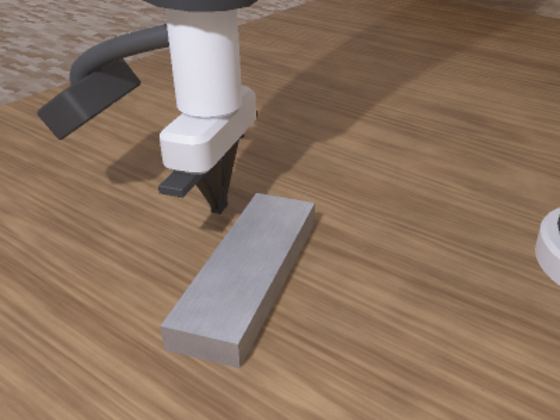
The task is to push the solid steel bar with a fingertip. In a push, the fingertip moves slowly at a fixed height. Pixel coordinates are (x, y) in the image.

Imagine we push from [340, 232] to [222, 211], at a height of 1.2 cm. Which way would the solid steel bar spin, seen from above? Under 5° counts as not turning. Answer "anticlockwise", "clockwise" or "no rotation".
anticlockwise
